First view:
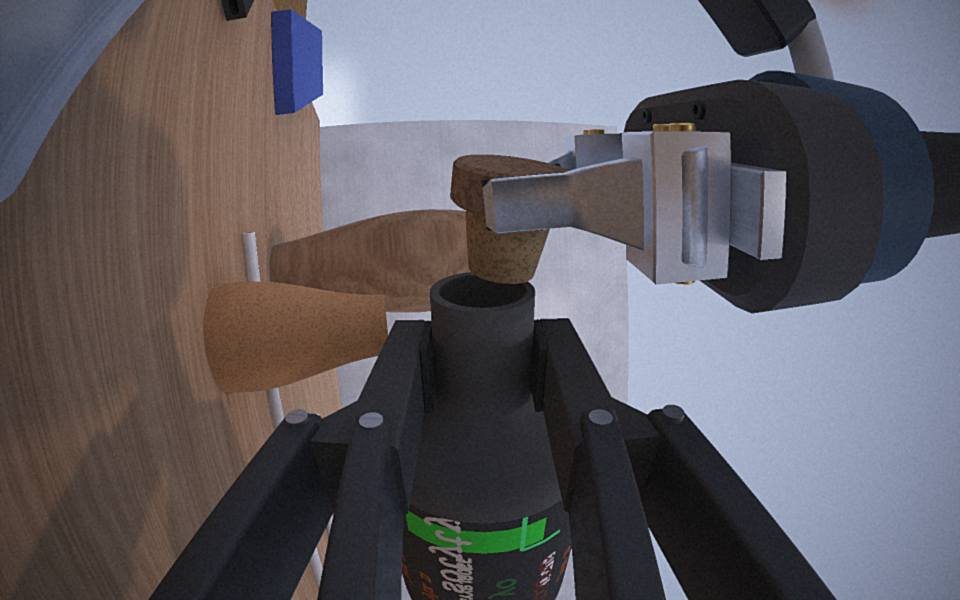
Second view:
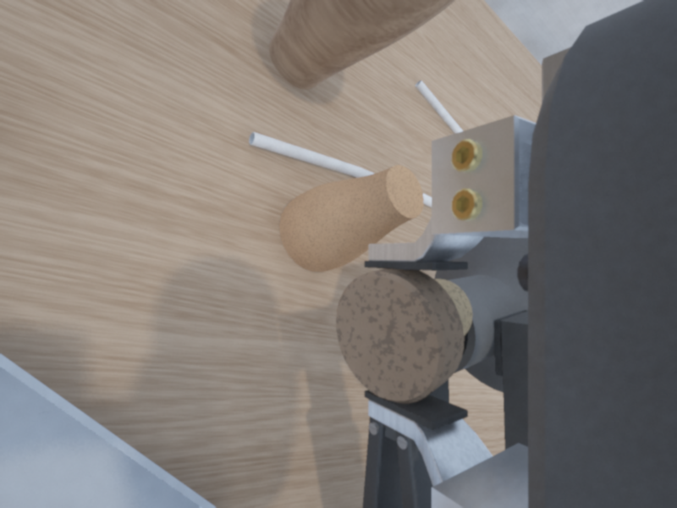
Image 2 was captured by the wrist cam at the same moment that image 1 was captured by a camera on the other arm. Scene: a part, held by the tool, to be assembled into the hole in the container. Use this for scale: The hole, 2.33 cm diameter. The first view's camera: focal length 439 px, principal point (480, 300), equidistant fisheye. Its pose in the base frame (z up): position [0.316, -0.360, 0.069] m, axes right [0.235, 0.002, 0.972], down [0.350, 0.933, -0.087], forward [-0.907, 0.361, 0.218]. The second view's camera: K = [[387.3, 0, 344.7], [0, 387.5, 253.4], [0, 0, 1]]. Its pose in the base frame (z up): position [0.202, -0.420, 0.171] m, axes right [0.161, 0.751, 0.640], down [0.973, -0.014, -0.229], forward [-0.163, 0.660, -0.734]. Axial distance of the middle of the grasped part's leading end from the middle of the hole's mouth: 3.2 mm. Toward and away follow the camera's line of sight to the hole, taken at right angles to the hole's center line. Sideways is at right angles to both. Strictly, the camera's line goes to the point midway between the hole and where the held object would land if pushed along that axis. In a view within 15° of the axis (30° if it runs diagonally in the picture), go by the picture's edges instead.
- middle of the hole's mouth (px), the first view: (482, 289)
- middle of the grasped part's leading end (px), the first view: (501, 269)
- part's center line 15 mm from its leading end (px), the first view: (508, 217)
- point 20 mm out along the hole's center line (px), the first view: (482, 215)
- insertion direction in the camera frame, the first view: [0.01, 0.92, 0.40]
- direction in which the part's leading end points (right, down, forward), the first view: [-0.11, 0.88, 0.46]
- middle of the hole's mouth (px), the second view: (434, 329)
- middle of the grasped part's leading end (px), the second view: (442, 310)
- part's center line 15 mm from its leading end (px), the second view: (414, 323)
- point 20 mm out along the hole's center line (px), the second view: (390, 342)
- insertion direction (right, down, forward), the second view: [0.75, -0.06, 0.66]
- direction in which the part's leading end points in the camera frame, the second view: [0.67, -0.12, 0.73]
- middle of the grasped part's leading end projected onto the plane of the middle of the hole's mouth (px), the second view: (448, 308)
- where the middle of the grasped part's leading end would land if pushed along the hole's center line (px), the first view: (501, 280)
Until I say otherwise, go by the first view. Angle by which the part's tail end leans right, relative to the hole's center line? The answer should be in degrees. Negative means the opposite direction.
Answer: 7
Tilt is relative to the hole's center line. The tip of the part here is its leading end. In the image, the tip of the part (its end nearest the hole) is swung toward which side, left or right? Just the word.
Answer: left
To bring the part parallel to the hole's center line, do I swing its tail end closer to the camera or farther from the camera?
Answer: farther
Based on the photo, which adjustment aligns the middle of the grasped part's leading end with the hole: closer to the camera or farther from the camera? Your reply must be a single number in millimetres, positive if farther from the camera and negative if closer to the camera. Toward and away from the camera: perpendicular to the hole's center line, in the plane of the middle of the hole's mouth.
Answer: -7.1
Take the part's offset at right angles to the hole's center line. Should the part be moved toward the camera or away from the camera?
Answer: toward the camera
